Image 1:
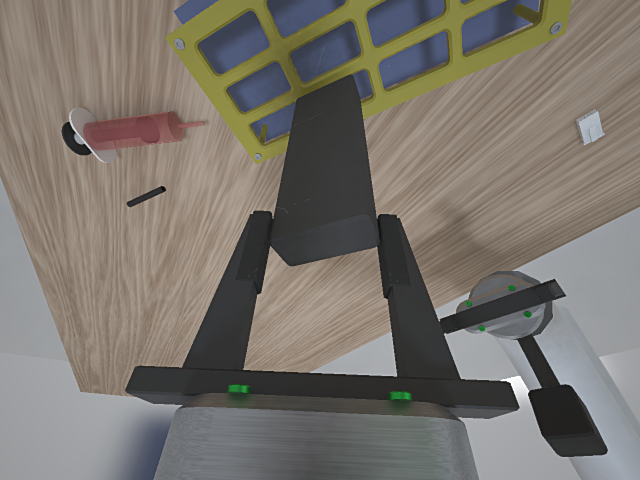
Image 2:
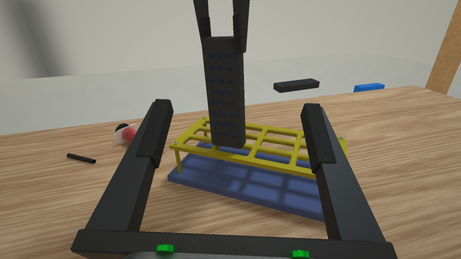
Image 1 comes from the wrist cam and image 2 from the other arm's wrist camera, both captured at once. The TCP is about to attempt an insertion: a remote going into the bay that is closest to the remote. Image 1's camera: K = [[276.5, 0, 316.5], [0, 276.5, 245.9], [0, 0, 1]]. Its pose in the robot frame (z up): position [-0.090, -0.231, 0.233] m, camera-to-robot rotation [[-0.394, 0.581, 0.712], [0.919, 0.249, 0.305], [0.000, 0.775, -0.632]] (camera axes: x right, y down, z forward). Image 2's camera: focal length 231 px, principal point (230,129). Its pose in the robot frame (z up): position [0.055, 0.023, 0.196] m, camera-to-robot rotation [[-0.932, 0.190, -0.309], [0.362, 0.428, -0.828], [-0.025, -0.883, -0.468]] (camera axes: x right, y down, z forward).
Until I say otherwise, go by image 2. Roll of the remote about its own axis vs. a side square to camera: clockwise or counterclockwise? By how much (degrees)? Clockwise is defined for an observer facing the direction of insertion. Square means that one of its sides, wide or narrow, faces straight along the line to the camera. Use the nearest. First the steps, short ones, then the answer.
Across its tip, its midline runs from (215,141) to (243,145)
Square to the camera, that would run from (213,144) to (243,142)
So it's rolled about 24° clockwise
=> clockwise, 24 deg

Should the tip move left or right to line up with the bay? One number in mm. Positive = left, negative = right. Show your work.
Tip at (228,143), bay at (233,148)
Gap along the axis ≈ 2.9 mm
Pushed straight in, it lands at (228,145)
Its miss has a component of 4.8 px left
Scale that way ≈ 0.86 px/mm
Offset = 4.8 / 0.86 = 5.6 mm
=> -5.6

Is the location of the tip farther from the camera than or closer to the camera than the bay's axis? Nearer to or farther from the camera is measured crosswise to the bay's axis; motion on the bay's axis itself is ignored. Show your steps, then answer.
Image 2: tip at (228,143), bay at (233,148)
Image 1: tip at (328,100), bay at (341,98)
Let g be the gap along the axis, d the offset away from image 2's camera, and s the offset to the right in image 2
s ≈ -5.6 mm
In image 2 it looks 5.6 mm out along the axis: 0.84 g + 0.54 d + 0.01 s = 5.6
In image 1 it looks -0.4 mm out along the axis: 0.39 g - 0.76 d - 0.53 s = -0.4
Solving: g = 2.9 mm, d = 5.9 mm
=> farther

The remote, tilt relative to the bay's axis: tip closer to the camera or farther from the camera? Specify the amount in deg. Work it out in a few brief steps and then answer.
If it were straight, the remote would be seen about 59° from end-on
It's seen about 60° from end-on
Its rear end leans 60 - 59 = 1° farther from the camera, so its tip points closer to the camera
=> closer, 1 deg

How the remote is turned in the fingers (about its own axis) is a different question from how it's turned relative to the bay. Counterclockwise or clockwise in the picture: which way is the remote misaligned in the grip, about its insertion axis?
counterclockwise

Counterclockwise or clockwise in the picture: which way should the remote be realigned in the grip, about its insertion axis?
clockwise

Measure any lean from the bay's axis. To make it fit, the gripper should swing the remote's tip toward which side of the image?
Left

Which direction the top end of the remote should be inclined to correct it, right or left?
It should be inclined to the right.
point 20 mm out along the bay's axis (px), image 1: (343,113)
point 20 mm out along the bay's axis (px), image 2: (233,133)
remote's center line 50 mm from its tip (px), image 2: (226,103)
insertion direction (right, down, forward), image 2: [0.02, 0.88, 0.47]
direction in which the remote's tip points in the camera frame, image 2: [0.05, 0.89, 0.44]
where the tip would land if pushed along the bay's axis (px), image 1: (328,98)

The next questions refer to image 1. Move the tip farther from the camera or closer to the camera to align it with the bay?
farther
